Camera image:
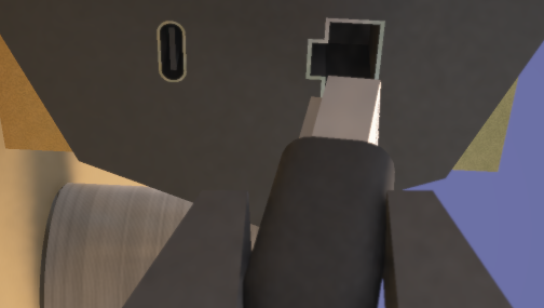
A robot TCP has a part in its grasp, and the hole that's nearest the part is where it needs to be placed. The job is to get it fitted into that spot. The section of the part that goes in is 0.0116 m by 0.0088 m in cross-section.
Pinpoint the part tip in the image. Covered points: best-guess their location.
[353, 115]
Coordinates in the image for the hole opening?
[351, 61]
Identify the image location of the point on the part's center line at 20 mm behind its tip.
[331, 211]
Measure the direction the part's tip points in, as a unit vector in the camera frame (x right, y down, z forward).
[0.15, -0.63, 0.76]
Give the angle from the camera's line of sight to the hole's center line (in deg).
31
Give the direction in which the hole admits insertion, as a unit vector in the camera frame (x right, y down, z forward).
[0.00, -0.65, 0.76]
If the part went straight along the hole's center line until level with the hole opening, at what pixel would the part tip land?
[351, 65]
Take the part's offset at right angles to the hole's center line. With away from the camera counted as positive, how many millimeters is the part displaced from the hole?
0.7 mm
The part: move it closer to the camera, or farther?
Closer
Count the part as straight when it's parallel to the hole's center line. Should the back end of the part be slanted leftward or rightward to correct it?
It should be slanted rightward.
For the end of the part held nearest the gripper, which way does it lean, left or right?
left
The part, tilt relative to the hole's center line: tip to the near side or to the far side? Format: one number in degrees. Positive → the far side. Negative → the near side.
1
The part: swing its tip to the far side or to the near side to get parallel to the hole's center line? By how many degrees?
1 deg to the near side
